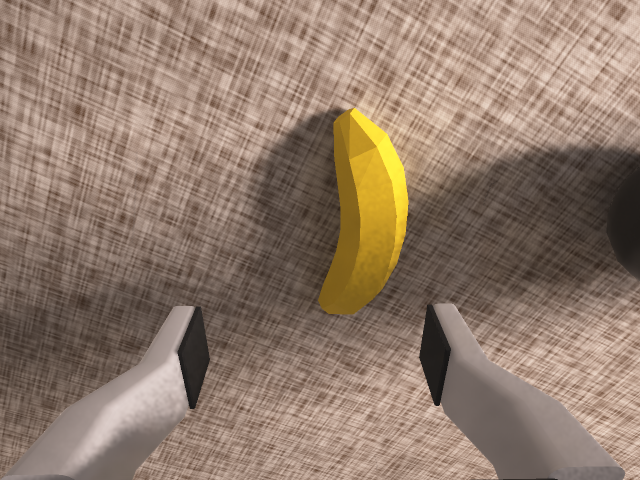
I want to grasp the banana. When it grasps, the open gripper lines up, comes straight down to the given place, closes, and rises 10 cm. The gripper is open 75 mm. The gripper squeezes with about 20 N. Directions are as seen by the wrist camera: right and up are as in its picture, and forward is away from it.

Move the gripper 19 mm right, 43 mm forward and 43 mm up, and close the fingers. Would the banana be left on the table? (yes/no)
no
